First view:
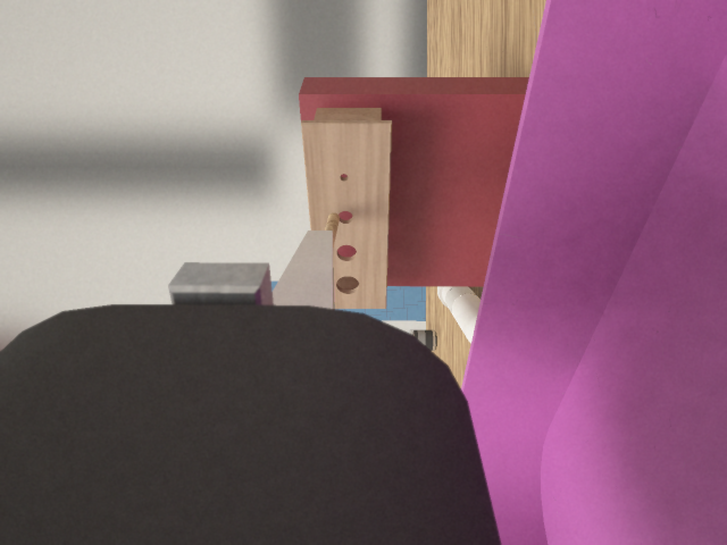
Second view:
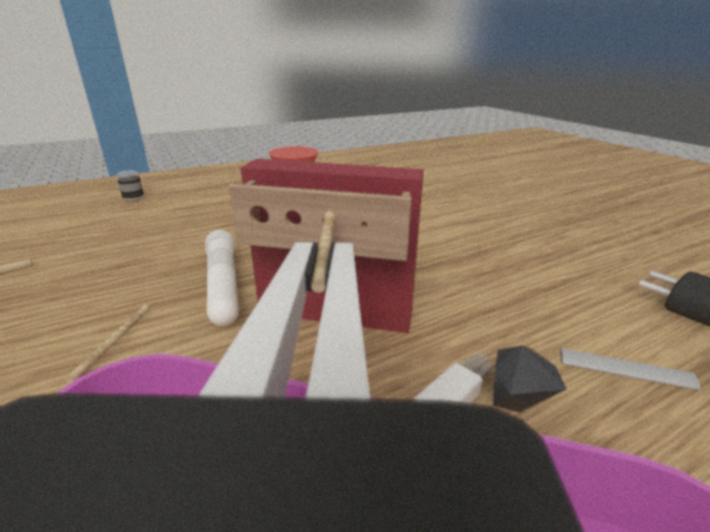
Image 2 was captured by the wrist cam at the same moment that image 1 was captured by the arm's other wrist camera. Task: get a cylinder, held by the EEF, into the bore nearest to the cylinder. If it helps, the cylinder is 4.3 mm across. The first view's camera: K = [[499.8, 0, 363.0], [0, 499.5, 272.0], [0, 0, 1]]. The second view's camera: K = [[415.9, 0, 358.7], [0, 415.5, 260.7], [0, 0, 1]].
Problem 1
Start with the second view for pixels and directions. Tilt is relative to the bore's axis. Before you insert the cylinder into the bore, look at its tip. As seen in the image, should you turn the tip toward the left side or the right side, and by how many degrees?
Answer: The right side, 12.1 degrees

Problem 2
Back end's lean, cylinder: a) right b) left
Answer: a

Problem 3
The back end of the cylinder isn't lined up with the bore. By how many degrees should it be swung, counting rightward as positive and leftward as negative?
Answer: -12.1°

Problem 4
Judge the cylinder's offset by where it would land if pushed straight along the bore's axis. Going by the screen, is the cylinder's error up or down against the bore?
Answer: The error is up on the screen.

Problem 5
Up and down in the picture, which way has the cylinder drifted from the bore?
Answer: Up

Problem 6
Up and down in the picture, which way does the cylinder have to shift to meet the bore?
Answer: Down

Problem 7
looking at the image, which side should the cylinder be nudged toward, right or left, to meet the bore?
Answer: left
